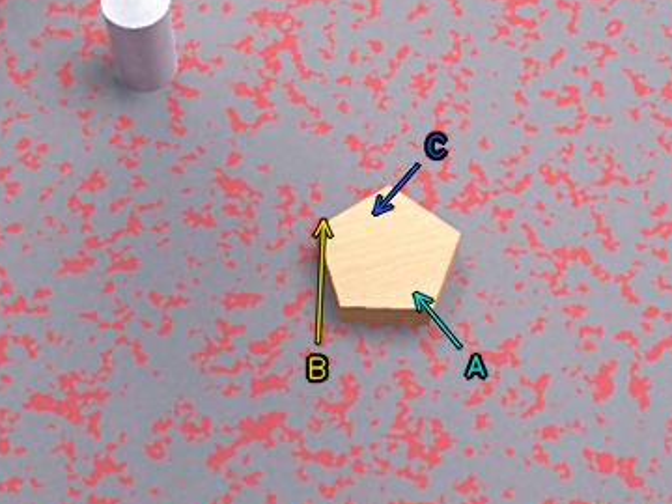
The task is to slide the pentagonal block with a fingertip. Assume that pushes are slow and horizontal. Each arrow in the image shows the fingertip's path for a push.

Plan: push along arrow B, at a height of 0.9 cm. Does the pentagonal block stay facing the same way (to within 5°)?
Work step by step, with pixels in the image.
The push goes from (317, 342) to (323, 220).
In the image, it goes mostly up.
The center of mass is at (387, 260).
The push's line passes left of the center of mass.
Pushing up, left of the center of mass, turns it clockwise.
Answer: No
